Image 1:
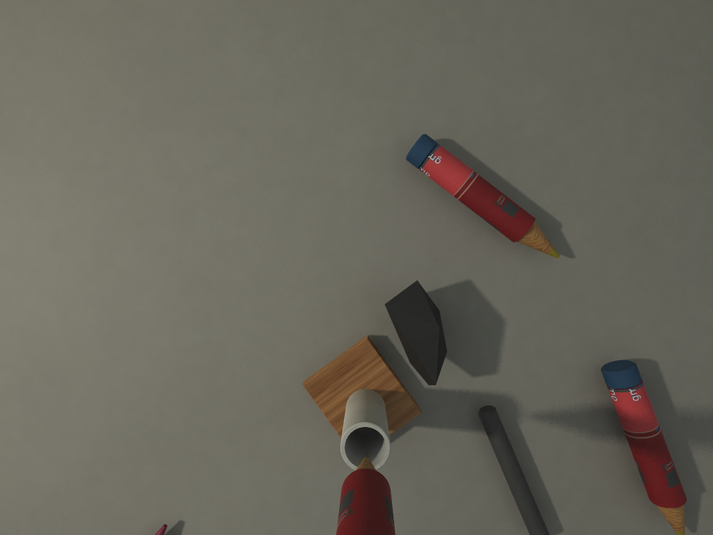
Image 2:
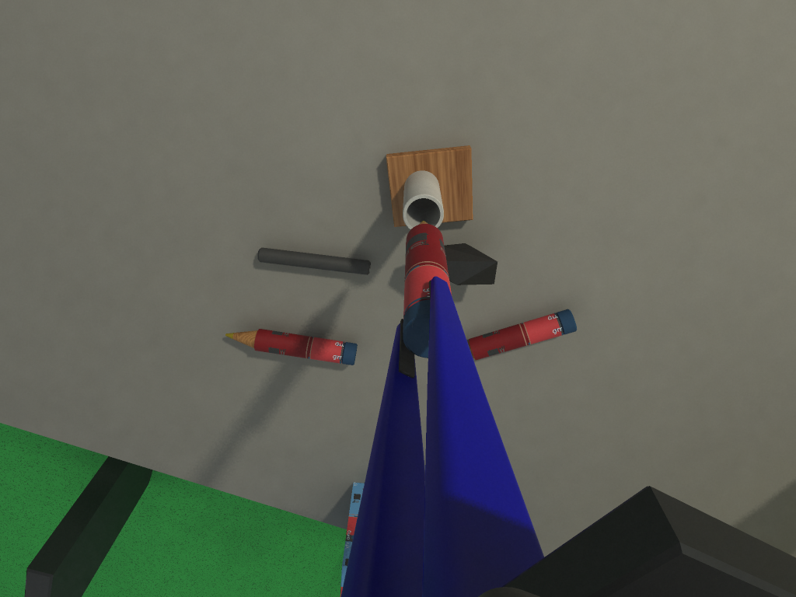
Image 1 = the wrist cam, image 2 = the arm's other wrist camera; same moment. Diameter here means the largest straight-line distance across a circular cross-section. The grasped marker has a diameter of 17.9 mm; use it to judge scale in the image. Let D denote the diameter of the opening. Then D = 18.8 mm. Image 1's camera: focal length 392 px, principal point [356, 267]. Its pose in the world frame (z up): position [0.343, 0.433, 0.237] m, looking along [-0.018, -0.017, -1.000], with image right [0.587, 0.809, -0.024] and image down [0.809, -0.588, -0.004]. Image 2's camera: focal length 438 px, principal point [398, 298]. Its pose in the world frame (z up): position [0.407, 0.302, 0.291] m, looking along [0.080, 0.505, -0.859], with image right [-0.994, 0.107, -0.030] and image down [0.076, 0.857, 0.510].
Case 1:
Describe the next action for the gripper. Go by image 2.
It's lined up and straight, so slide it straight in.
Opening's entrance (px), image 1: [365, 447]
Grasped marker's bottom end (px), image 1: [366, 459]
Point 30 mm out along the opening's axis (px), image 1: [365, 484]
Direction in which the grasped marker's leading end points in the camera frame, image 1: [0.03, 0.00, 1.00]
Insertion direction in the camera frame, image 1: [0.02, 0.00, 1.00]
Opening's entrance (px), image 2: [423, 214]
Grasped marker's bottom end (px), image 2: [423, 222]
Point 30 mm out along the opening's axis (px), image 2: [424, 235]
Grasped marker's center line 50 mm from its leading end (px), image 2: [425, 263]
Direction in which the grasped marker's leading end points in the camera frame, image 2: [0.03, -0.51, 0.86]
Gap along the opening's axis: 10.7 mm
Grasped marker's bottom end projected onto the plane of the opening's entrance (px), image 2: [423, 215]
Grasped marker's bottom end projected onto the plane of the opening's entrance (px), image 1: [366, 447]
